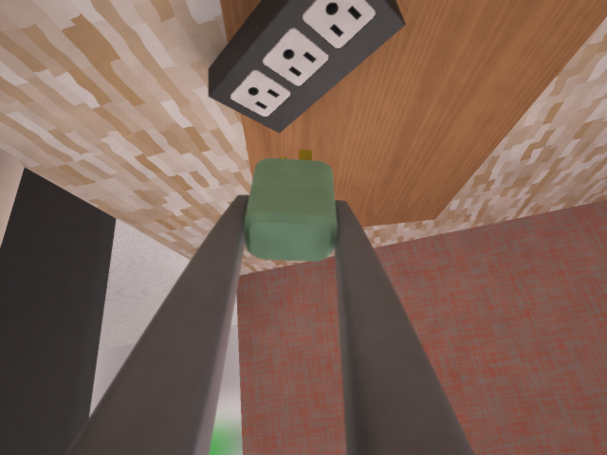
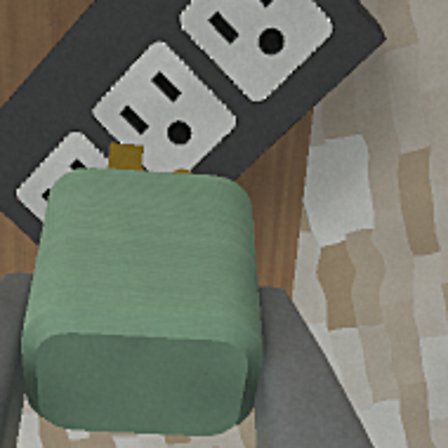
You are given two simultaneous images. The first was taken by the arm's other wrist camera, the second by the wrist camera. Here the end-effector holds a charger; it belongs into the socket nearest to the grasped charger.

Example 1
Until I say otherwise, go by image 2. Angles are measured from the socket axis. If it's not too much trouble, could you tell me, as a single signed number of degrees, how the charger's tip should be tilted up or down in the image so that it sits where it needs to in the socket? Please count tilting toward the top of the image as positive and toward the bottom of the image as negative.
-18°
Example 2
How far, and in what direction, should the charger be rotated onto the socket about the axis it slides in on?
39 degrees clockwise
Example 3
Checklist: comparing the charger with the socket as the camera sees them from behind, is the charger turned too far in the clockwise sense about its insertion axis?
No
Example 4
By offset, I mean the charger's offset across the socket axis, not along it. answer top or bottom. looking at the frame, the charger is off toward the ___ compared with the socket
top
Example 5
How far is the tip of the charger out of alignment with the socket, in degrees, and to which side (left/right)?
7 degrees, left
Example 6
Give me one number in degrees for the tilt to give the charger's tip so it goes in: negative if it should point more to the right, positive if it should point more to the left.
-7°
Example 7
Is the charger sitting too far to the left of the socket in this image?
No
